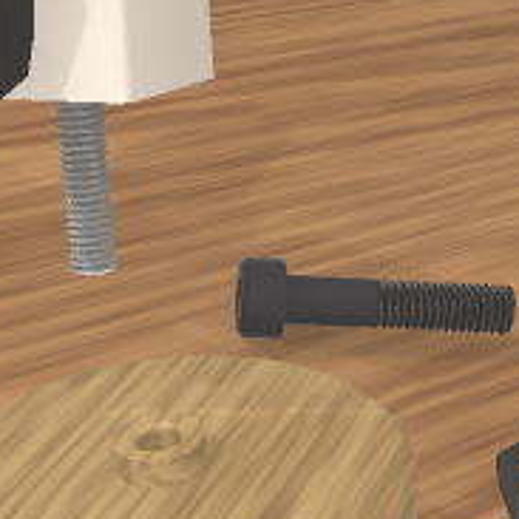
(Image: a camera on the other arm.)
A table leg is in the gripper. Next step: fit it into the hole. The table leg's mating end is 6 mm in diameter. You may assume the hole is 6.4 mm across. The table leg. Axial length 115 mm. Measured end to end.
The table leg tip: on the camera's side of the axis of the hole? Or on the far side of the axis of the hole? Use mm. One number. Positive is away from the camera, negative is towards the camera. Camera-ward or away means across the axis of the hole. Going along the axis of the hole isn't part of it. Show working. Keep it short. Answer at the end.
Tip at (92, 269), hole at (158, 436)
Gap along the axis ≈ 22.3 mm
Pushed straight in, it lands at (120, 426)
Its miss has a component of 15.7 px away from the camera
Scale that way ≈ 3.64 px/mm
Offset = 15.7 / 3.64 = 4.3 mm
So: 4.3
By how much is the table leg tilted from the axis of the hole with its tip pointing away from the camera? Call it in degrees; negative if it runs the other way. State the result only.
-8
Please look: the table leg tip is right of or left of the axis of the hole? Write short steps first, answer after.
Tip at (92, 269), hole at (158, 436)
Gap along the axis ≈ 22.3 mm
Pushed straight in, it lands at (120, 426)
Its miss has a component of 35.4 px left
Scale that way ≈ 7.46 px/mm
Offset = 35.4 / 7.46 = 4.7 mm
So: Left
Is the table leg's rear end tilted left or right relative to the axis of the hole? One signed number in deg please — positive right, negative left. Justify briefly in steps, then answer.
Tip at (92, 269)
20 mm back along its center line: (79, 98)
If it were straight, that would be at (63, 104)
The difference has a component of 16.3 px right
At about 8.66 px/mm, that's 16.3 / 8.66 = 1.9 mm
Its rear end leans asin(1.9 / 20) = 5° that way, so its tip points left
So: 5
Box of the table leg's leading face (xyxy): [69, 264, 116, 275]
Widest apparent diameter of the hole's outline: 48 px
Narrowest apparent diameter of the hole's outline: 24 px
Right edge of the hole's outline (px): (181, 432)
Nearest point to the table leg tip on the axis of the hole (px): (133, 277)
